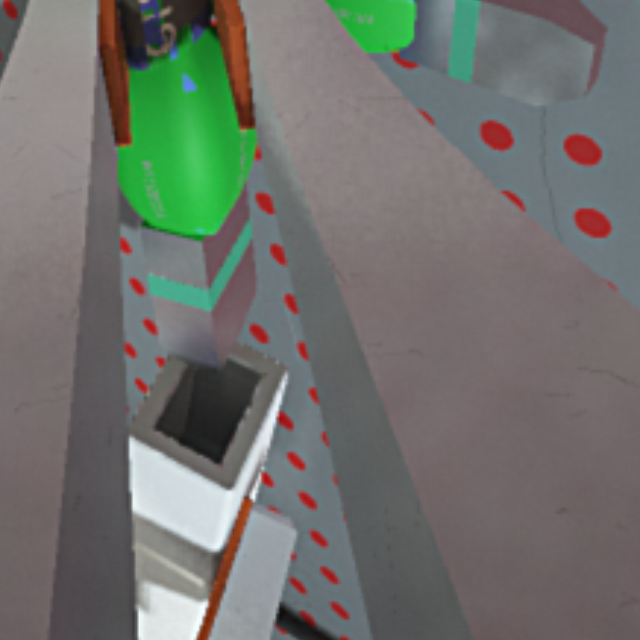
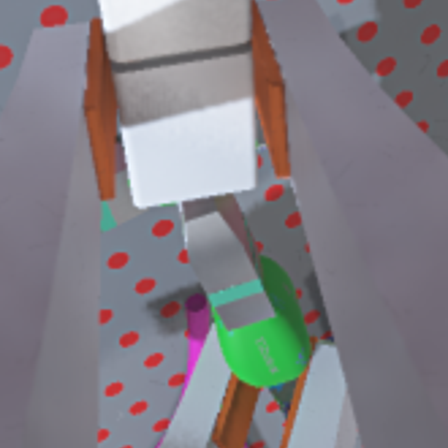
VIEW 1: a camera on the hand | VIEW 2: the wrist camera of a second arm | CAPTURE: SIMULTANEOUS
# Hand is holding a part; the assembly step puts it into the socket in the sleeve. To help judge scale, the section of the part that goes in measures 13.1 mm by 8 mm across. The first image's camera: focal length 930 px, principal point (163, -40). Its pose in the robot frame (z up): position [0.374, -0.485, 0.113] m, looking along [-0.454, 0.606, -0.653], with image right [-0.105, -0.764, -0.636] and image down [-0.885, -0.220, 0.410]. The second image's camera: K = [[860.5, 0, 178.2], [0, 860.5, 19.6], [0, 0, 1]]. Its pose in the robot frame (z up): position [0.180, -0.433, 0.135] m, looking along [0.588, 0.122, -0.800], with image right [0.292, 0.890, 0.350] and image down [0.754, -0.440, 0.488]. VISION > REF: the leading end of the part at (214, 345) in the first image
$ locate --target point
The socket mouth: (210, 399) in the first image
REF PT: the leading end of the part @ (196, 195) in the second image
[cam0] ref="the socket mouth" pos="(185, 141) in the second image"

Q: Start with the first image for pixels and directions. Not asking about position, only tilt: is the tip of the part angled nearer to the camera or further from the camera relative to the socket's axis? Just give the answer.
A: Nearer

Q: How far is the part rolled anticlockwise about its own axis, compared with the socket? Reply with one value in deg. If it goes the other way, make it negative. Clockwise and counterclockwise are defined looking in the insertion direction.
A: 1

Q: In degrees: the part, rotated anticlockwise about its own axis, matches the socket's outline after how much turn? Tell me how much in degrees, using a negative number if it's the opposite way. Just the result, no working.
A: -1

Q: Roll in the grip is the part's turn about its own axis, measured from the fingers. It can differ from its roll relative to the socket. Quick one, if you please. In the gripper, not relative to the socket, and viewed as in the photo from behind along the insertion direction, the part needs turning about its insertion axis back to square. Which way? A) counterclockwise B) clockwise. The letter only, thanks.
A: A

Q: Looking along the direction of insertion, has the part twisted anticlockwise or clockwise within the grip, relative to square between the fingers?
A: clockwise

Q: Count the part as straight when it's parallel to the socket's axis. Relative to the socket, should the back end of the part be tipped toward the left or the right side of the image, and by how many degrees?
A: Toward the right side, 13 degrees

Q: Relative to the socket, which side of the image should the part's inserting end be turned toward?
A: Left

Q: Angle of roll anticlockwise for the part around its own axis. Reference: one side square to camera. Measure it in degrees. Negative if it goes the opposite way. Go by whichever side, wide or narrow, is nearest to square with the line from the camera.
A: -30
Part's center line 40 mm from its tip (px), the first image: (179, 90)
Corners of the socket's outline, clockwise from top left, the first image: (200, 341), (263, 373), (220, 463), (153, 426)
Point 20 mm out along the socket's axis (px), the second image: (195, 236)
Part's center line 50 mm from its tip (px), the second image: (282, 365)
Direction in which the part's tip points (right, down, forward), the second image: [-0.32, -0.73, -0.60]
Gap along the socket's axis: 11.1 mm
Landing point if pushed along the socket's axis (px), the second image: (191, 140)
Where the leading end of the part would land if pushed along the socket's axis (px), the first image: (204, 396)

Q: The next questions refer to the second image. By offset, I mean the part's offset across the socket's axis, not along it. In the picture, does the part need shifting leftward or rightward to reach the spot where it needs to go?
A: It needs shifting leftward.

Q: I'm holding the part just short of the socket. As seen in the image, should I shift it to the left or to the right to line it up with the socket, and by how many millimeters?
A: To the left, 0.9 mm
